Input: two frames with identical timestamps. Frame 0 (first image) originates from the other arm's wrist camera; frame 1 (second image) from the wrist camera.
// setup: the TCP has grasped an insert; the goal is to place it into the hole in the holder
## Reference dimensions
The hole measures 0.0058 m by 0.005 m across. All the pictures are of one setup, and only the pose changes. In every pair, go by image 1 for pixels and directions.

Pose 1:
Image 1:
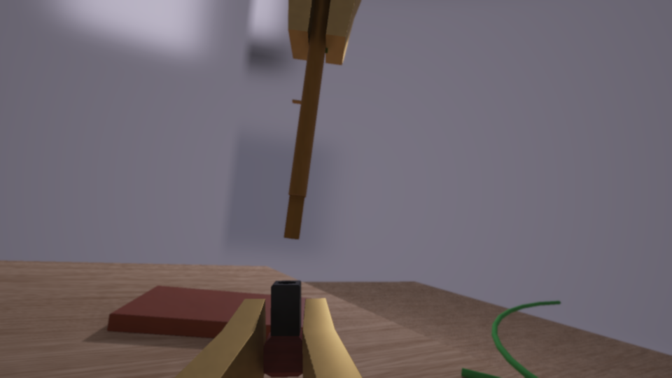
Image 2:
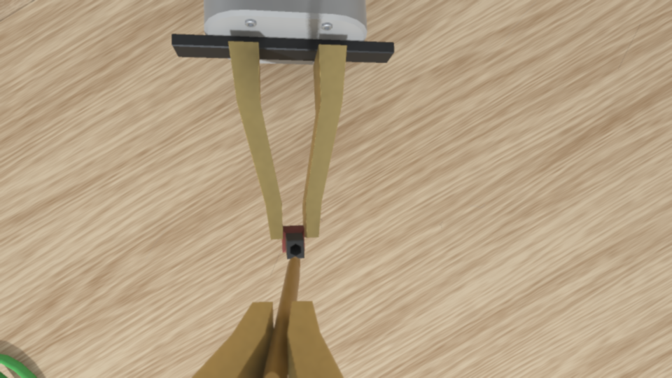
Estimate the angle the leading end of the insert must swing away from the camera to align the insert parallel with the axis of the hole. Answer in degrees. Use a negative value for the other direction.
0
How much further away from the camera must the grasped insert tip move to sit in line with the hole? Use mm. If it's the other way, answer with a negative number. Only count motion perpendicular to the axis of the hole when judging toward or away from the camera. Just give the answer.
-1.3
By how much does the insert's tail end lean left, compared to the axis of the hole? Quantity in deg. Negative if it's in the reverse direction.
-7
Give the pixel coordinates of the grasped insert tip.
[291, 238]
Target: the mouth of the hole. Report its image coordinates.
[286, 282]
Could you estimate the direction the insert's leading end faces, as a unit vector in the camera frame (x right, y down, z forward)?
[-0.12, 0.99, -0.09]

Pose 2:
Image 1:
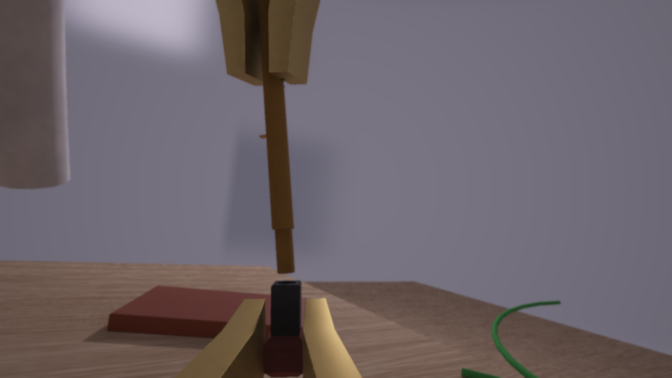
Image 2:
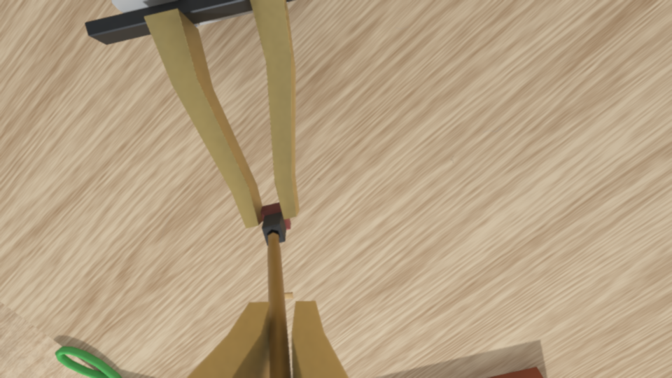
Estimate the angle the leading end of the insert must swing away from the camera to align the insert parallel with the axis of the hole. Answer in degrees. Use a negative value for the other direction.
3
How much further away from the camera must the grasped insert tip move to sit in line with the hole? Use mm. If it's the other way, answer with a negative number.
0.0
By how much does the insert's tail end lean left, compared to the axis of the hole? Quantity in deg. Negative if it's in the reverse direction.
4
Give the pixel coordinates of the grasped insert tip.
[286, 273]
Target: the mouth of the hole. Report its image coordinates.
[286, 282]
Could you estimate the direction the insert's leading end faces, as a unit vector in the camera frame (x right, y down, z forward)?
[0.08, 0.99, -0.12]

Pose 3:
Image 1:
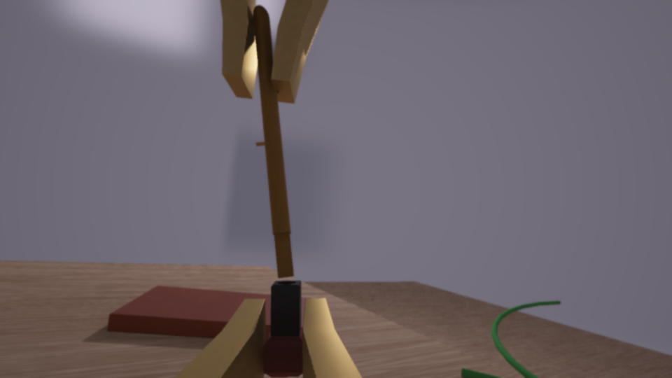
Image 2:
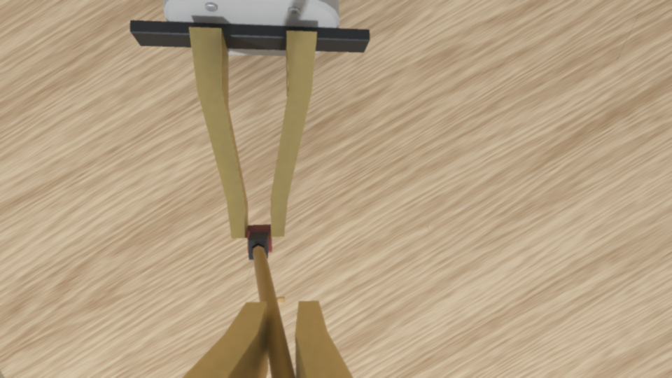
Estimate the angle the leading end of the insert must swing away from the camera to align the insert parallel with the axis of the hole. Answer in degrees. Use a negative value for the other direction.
8
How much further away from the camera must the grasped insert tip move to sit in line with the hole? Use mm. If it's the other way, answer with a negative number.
-0.1
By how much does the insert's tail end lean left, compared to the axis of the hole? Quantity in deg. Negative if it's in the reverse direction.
6
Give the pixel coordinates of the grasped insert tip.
[286, 277]
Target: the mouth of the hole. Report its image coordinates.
[286, 282]
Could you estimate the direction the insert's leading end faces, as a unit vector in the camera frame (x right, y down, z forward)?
[0.12, 0.97, -0.21]

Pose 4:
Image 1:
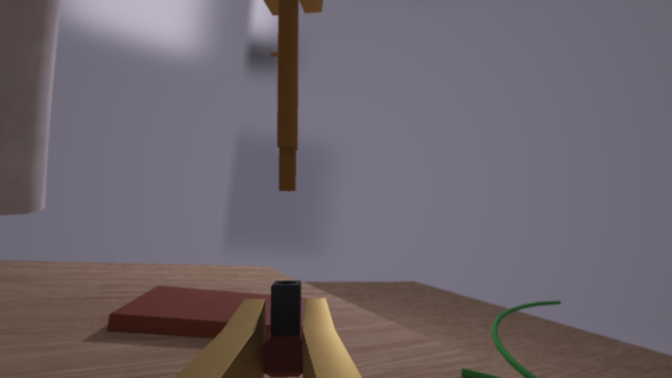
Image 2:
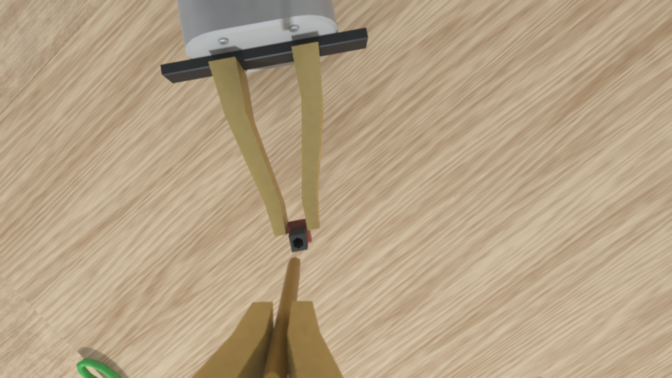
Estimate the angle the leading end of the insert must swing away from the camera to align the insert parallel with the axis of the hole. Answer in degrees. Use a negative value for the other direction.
-1
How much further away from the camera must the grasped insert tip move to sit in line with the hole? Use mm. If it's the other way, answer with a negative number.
0.2
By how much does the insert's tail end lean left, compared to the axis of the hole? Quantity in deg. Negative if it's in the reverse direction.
0
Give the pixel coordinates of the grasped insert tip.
[287, 190]
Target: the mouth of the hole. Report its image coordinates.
[286, 282]
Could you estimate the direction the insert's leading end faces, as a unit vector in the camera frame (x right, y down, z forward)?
[0.00, 1.00, -0.06]

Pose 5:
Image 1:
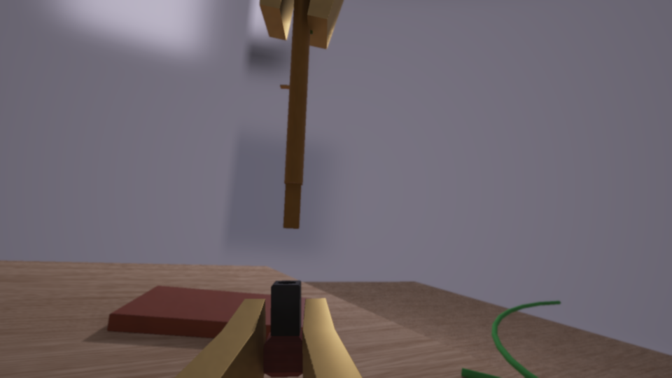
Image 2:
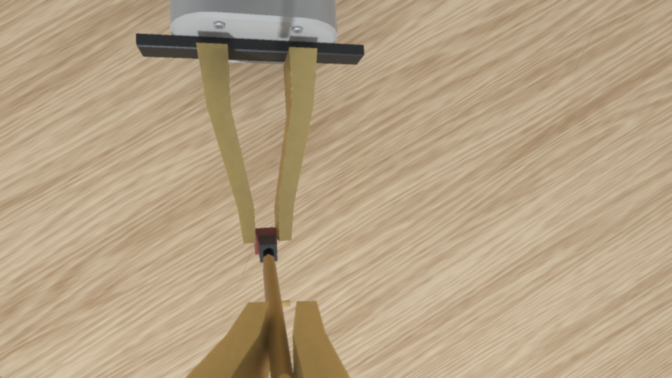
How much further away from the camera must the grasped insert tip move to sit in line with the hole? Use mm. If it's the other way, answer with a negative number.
2.8
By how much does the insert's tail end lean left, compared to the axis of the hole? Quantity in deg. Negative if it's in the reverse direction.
-2
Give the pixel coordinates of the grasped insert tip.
[291, 228]
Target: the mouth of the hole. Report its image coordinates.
[286, 282]
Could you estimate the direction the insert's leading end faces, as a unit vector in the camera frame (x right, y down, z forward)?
[-0.04, 1.00, -0.08]
